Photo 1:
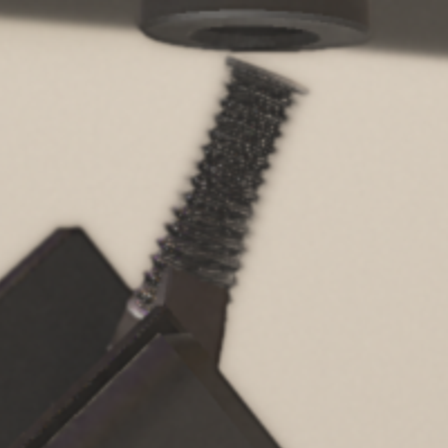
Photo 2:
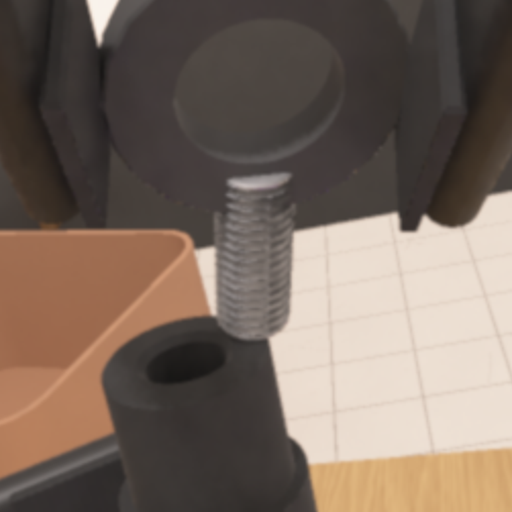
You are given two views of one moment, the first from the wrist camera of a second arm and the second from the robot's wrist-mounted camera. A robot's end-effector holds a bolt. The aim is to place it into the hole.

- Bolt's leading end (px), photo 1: (268, 72)
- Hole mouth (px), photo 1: (254, 37)
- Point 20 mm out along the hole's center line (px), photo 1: (249, 329)
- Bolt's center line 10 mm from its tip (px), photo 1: (222, 193)
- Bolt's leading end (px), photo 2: (253, 314)
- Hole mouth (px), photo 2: (184, 356)
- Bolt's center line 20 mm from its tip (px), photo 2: (254, 163)
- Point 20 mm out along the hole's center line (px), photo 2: (142, 175)
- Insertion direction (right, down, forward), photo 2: [0.17, 0.92, 0.36]
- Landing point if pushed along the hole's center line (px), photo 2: (255, 326)
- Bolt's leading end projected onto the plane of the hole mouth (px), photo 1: (268, 54)
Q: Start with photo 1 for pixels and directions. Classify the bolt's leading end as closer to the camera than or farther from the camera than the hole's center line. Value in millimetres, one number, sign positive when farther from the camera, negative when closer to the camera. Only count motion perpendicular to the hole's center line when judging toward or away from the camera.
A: +8.2
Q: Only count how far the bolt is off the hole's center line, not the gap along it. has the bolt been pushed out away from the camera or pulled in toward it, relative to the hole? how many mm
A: pushed out away from the camera, 8.2 mm
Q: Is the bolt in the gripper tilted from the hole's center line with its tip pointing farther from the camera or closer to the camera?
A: Closer
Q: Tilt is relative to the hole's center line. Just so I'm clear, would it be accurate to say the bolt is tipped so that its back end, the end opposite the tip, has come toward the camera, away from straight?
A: No
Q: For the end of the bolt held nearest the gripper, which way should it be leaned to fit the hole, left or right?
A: right
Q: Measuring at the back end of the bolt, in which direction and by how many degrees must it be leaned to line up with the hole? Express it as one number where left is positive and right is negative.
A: -20°
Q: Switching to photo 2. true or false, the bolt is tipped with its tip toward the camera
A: false
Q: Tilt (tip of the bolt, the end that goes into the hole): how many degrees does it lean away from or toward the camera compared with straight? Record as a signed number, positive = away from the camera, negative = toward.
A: 19°
